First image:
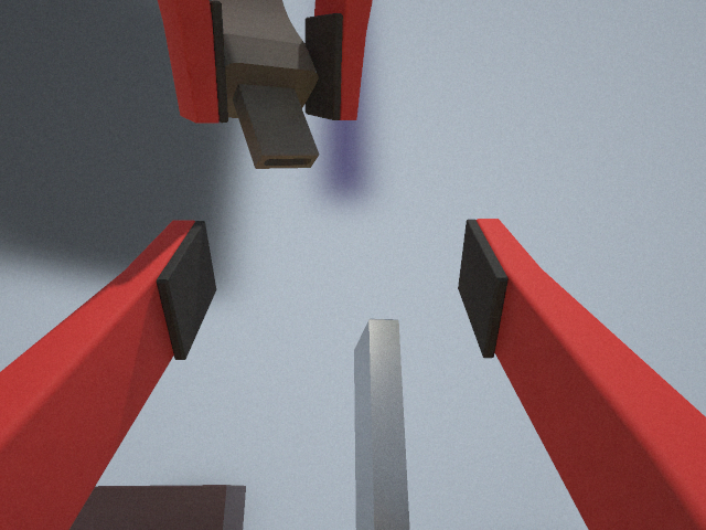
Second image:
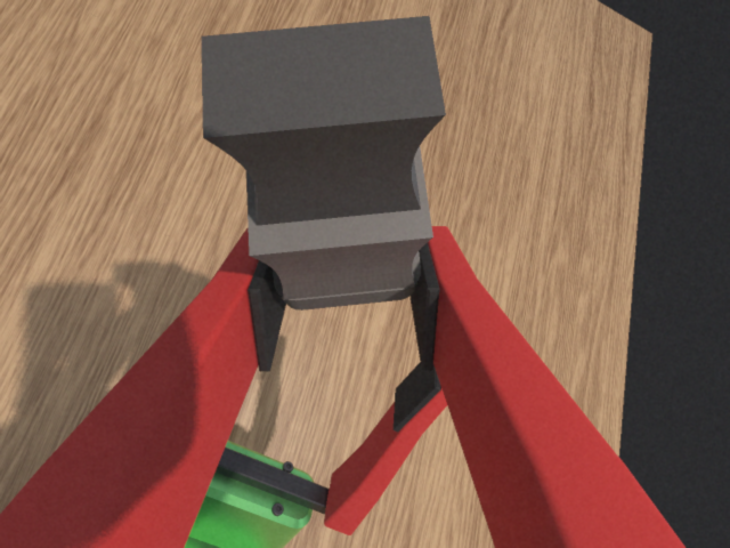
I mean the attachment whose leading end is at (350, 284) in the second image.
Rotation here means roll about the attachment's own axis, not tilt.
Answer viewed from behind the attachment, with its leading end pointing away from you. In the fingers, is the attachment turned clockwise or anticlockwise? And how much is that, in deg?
5 degrees anticlockwise
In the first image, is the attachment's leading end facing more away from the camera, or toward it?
toward
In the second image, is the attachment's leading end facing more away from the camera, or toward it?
away
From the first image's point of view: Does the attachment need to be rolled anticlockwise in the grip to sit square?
yes
